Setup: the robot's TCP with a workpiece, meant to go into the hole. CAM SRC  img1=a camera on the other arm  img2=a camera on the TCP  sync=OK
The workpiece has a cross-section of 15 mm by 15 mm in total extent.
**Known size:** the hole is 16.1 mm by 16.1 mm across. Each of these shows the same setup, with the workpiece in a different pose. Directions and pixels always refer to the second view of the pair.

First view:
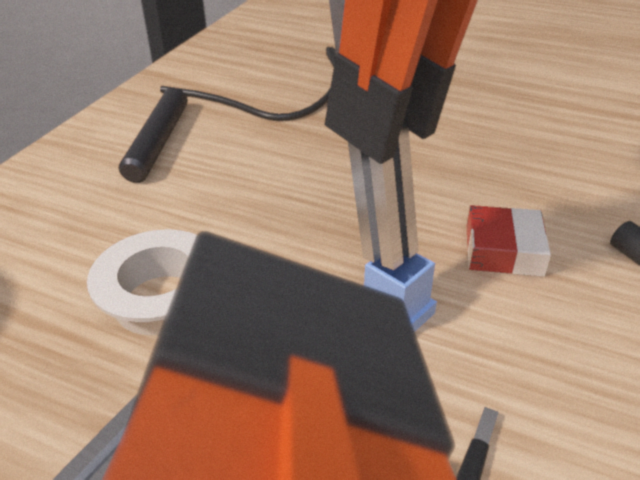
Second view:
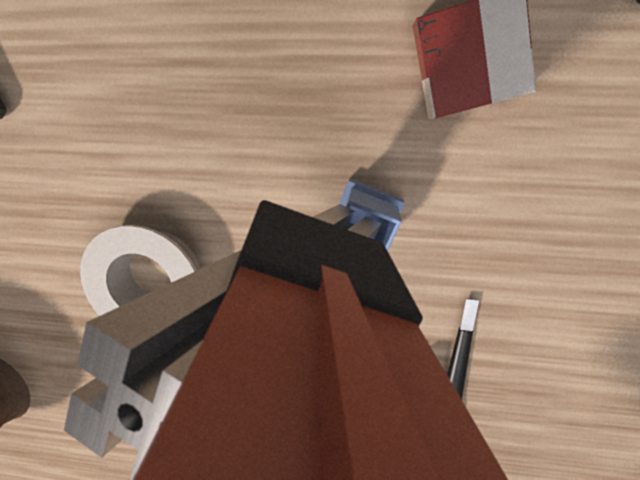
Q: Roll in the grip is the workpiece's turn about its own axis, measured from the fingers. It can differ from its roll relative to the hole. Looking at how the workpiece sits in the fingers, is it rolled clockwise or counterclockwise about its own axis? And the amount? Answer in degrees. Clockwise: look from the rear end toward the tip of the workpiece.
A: 0 deg

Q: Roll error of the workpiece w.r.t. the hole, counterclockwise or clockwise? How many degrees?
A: 1 deg clockwise

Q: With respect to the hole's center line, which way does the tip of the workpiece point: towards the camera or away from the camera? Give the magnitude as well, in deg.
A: 5 deg away

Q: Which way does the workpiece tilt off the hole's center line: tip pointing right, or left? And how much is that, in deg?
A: 11 deg right

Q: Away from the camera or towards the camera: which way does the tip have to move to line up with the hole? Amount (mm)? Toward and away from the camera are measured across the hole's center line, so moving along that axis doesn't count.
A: 0.9 mm away

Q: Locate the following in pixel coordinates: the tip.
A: x=351, y=233

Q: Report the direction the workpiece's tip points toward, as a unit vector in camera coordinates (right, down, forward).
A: [0.31, -0.21, 0.93]

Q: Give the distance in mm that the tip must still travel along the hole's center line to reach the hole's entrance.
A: 1.9 mm

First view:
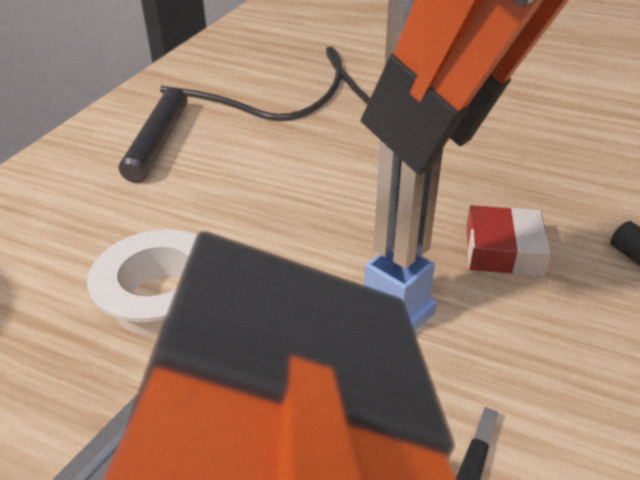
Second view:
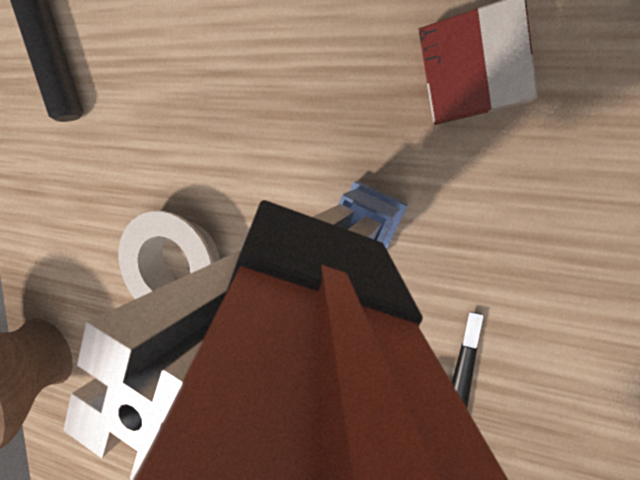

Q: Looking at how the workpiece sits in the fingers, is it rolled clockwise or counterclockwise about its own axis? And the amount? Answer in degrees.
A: 0 deg

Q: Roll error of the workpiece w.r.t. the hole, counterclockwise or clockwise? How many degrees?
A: 0 deg

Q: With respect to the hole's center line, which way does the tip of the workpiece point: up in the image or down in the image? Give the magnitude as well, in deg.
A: 0 deg

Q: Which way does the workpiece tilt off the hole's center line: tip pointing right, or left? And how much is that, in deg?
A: 0 deg

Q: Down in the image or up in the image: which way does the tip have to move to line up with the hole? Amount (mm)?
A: 0.0 mm

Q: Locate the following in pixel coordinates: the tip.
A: x=351, y=233

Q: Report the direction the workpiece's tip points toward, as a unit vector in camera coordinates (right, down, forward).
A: [0.31, -0.21, 0.93]

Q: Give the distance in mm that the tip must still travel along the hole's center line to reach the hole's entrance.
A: 6.9 mm

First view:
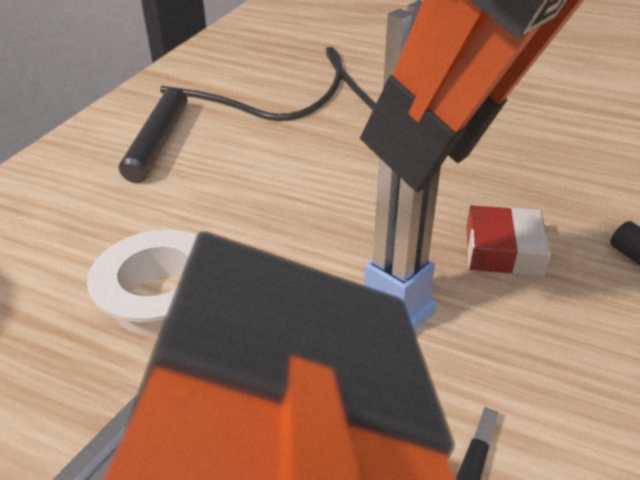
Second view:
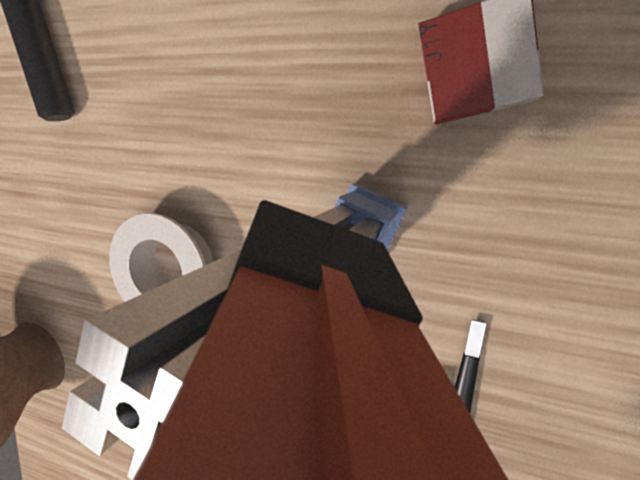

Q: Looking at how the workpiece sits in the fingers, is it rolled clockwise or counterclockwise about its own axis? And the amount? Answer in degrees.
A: 0 deg

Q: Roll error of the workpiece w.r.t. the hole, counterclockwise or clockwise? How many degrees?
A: 0 deg

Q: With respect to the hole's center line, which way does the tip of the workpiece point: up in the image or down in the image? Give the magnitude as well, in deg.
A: 0 deg

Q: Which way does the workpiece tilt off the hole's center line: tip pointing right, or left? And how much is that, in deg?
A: 0 deg

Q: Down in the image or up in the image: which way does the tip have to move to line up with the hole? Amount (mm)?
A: 0.1 mm down

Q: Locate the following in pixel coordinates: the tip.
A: x=352, y=234

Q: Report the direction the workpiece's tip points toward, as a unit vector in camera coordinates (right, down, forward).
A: [0.32, -0.21, 0.93]

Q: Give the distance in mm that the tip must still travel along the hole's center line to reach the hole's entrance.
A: 0.5 mm

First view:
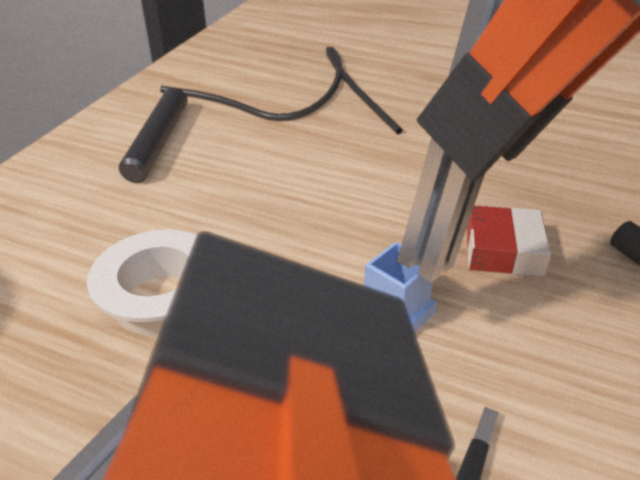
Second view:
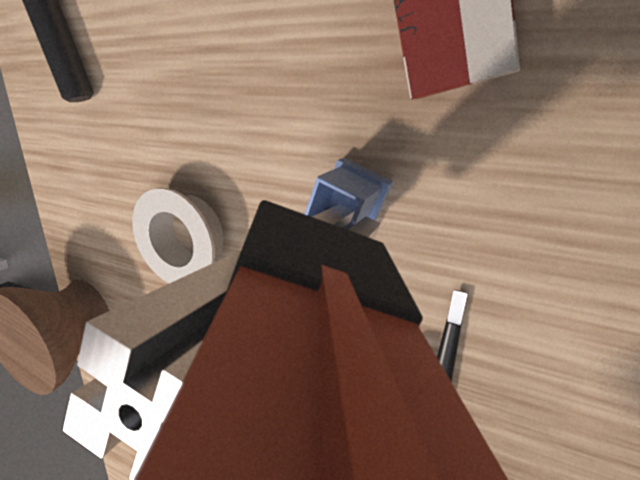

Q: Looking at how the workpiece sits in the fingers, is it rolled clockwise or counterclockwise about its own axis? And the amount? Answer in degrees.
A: 0 deg

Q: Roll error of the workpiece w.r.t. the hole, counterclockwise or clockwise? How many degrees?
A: 1 deg counterclockwise

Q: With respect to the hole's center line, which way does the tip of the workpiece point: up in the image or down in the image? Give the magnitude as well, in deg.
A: 8 deg down

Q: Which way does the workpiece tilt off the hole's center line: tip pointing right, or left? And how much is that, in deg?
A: 7 deg left

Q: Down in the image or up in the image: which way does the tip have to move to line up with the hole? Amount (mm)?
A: 4.4 mm up

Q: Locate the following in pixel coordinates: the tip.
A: x=351, y=233

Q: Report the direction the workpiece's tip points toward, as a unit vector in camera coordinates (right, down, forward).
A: [0.31, -0.21, 0.93]

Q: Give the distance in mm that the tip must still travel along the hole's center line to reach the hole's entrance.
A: 6.9 mm

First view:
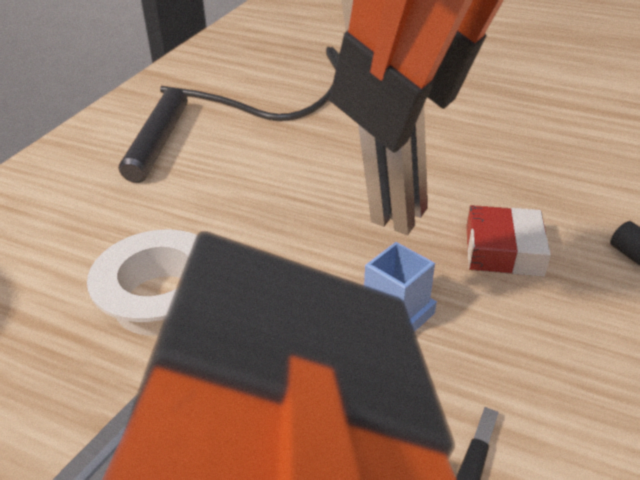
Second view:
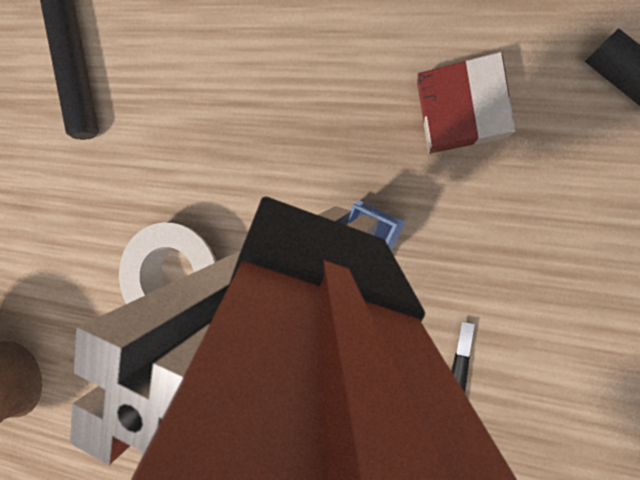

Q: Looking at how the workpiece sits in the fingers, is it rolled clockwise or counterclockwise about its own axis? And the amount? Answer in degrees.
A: 8 deg counterclockwise

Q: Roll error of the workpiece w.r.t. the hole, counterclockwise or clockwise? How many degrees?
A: 8 deg counterclockwise

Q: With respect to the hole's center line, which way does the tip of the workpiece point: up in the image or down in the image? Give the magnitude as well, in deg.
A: 10 deg up

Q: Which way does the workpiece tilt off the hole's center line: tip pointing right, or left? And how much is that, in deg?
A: 5 deg right

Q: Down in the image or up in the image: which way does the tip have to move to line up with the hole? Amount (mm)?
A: 1.1 mm down

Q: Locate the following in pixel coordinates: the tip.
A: x=351, y=234

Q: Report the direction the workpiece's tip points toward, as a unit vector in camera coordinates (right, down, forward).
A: [0.31, -0.21, 0.93]

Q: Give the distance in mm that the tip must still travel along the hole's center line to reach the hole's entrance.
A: 21.6 mm

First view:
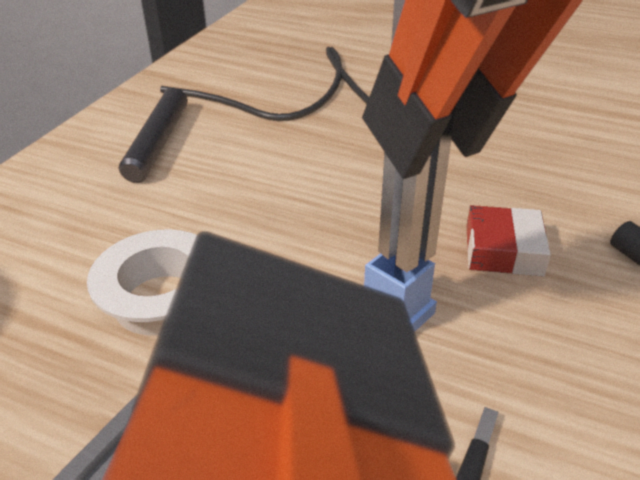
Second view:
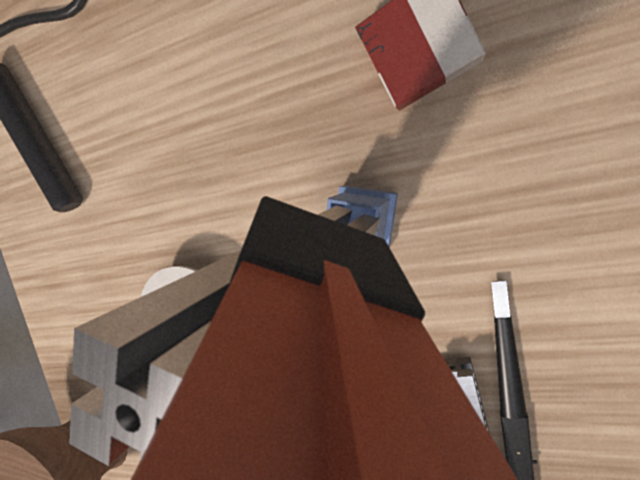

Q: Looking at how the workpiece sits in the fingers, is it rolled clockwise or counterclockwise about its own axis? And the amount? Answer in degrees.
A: 9 deg counterclockwise

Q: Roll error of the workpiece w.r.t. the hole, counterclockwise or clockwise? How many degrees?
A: 8 deg clockwise

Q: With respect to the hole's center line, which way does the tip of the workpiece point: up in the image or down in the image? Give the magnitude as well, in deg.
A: 0 deg

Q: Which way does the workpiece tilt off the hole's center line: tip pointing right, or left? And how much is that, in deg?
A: 0 deg

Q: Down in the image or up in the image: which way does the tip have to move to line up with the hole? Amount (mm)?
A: 0.3 mm up

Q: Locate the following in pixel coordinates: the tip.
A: x=352, y=233

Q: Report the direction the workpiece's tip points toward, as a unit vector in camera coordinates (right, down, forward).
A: [0.32, -0.21, 0.92]

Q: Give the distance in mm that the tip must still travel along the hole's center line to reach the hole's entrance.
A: 6.4 mm
